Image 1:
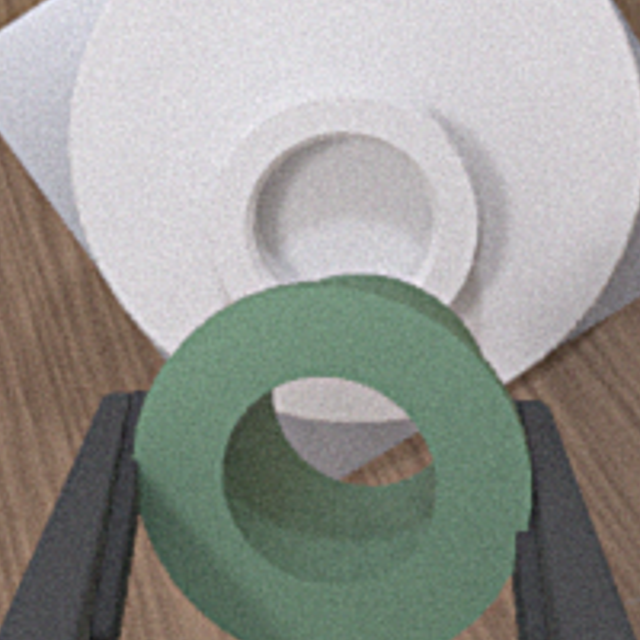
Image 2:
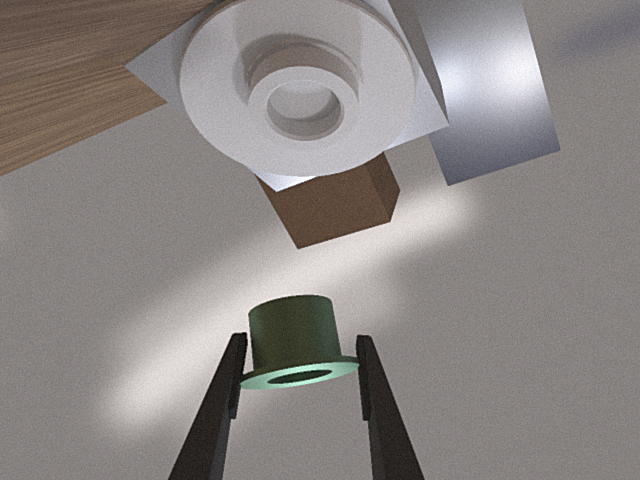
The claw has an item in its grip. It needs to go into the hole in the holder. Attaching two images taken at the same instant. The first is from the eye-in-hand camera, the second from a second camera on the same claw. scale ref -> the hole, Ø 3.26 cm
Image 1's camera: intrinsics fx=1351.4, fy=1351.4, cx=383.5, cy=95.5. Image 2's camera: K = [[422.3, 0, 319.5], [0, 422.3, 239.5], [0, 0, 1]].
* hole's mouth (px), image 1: [343, 228]
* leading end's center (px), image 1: [364, 397]
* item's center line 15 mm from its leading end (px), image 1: [342, 449]
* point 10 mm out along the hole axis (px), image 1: [343, 245]
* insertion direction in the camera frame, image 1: [-0.03, -0.20, 0.98]
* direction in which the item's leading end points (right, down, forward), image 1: [0.14, -0.15, 0.98]
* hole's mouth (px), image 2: [303, 112]
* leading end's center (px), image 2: [290, 309]
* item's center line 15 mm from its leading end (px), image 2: [296, 352]
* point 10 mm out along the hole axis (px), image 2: [303, 130]
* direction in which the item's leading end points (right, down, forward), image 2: [-0.16, -0.89, 0.43]
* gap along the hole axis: 88 mm
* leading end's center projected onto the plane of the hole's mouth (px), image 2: [298, 124]
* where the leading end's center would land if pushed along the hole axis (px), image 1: [357, 191]
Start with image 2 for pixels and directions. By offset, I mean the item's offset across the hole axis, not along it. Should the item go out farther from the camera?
No
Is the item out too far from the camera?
Yes
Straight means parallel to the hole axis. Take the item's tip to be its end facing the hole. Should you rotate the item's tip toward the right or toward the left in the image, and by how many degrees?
Toward the right, 10°
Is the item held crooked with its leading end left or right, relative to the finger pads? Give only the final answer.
left
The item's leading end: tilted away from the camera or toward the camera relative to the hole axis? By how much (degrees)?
3° toward
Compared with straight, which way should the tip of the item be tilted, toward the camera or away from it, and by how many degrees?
Away from the camera, 3°
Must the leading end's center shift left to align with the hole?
no
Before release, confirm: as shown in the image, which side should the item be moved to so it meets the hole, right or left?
Right
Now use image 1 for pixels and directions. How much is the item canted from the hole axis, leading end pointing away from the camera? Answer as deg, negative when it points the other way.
3
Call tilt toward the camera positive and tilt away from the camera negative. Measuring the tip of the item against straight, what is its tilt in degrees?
-3°
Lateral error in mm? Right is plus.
3 mm
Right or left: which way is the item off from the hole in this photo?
It's off to the right.
